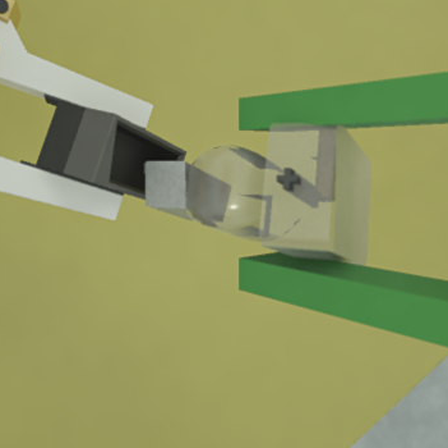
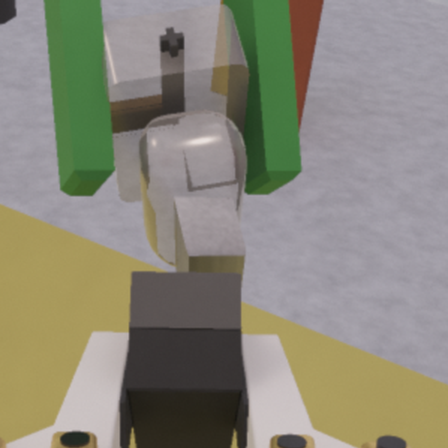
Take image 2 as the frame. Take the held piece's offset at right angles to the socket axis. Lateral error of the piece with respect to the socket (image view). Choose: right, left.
Right
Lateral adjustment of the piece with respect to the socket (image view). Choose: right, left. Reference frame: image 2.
Left
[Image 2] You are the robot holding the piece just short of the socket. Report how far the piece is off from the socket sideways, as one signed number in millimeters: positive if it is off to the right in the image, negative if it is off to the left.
+6 mm
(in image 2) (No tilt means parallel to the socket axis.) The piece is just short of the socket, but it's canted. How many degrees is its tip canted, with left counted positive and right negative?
-12.3°
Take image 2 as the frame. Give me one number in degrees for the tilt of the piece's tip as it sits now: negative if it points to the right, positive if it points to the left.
-12.3°
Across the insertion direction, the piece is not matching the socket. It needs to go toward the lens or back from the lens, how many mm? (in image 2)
Toward the lens, 3 mm.
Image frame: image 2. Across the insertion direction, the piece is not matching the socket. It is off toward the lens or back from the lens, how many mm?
Back from the lens, 3 mm.
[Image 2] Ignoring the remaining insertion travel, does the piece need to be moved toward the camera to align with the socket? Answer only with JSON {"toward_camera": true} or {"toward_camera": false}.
{"toward_camera": true}
